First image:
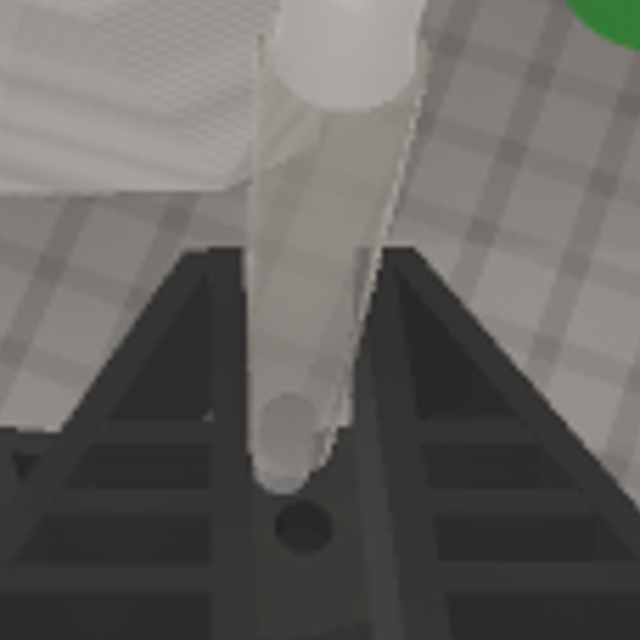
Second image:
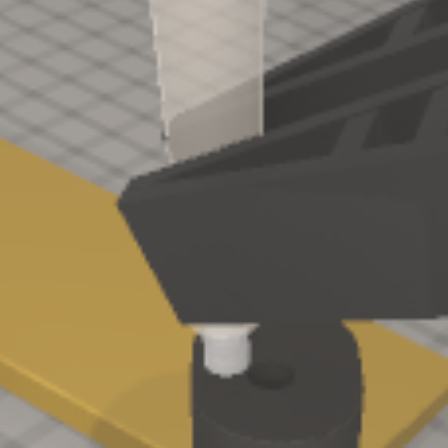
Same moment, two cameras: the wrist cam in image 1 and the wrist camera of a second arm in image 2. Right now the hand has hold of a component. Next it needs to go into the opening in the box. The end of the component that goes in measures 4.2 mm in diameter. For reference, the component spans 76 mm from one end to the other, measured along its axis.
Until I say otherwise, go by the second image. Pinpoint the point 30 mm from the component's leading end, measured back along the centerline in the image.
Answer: (210, 51)

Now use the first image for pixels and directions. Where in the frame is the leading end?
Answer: (281, 471)

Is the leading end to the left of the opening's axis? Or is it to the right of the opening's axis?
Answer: Left

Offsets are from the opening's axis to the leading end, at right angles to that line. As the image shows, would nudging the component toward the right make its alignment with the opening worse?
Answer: No

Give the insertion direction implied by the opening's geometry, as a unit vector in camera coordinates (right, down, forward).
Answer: [0.03, 0.47, 0.88]

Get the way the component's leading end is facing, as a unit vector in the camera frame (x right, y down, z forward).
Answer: [-0.02, 0.53, 0.85]

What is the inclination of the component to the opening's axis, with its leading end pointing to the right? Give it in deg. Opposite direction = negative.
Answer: -2

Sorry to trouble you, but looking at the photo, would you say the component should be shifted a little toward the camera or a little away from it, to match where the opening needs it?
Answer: toward

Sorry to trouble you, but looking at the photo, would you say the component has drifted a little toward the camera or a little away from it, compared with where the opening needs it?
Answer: away

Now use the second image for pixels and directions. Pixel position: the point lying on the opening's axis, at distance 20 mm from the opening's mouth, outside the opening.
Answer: (278, 187)

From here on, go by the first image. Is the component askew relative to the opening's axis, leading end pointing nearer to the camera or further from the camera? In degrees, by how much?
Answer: Nearer, 4°

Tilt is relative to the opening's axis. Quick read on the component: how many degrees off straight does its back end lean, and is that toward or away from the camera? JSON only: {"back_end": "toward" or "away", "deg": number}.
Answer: {"back_end": "away", "deg": 4}

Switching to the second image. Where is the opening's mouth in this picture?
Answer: (271, 375)

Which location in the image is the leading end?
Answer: (227, 363)

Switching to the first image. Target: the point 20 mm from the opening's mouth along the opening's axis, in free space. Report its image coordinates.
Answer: (316, 403)

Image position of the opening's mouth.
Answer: (304, 526)

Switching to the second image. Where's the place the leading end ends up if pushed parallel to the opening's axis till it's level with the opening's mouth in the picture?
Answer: (227, 378)

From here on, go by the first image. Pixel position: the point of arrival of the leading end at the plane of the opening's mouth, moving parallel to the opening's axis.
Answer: (280, 481)
